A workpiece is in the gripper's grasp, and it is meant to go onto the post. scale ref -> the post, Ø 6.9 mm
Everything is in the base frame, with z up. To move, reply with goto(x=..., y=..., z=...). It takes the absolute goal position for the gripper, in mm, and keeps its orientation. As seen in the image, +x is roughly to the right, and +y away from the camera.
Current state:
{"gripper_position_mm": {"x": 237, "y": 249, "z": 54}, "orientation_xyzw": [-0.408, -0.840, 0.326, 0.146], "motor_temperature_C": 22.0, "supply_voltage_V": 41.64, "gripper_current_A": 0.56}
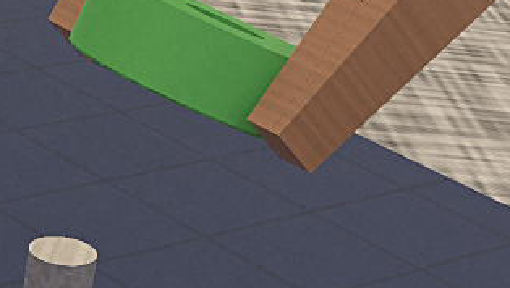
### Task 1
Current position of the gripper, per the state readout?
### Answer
{"x": 237, "y": 249, "z": 54}
